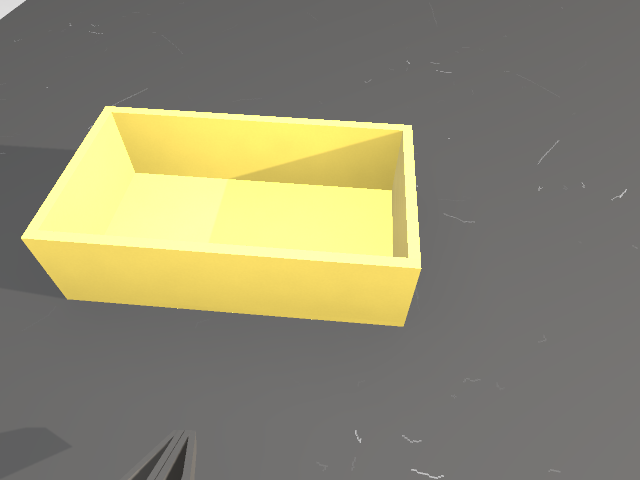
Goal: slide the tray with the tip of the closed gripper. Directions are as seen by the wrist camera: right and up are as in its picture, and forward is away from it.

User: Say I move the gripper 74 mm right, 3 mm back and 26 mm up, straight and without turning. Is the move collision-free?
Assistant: Yes
